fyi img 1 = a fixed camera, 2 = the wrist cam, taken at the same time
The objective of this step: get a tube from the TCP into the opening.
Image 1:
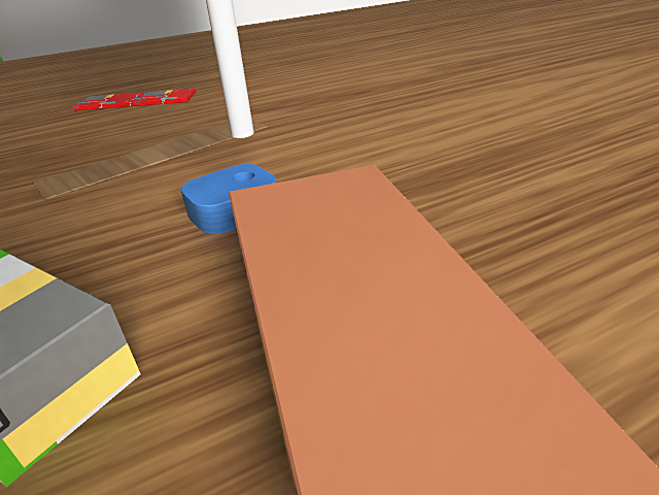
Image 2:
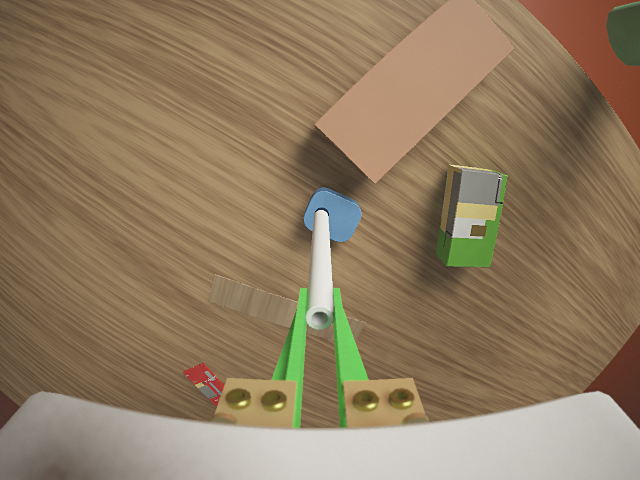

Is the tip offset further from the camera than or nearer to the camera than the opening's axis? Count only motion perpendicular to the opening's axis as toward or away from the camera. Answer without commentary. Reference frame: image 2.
Nearer
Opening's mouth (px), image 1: [243, 176]
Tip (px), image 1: [242, 133]
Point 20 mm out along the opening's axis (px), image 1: [235, 136]
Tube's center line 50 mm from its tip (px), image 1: [221, 11]
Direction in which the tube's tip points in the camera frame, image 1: [0.07, 0.83, 0.55]
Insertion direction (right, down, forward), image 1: [0.07, 0.83, 0.55]
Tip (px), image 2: [321, 217]
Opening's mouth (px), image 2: [321, 214]
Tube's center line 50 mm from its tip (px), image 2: [320, 241]
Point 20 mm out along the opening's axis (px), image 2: [321, 221]
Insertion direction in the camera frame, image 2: [0.00, -0.34, 0.94]
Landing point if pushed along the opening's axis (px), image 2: [320, 209]
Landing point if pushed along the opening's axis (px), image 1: [250, 177]
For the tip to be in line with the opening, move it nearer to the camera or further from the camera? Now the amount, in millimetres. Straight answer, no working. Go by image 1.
Further, 2.3 mm
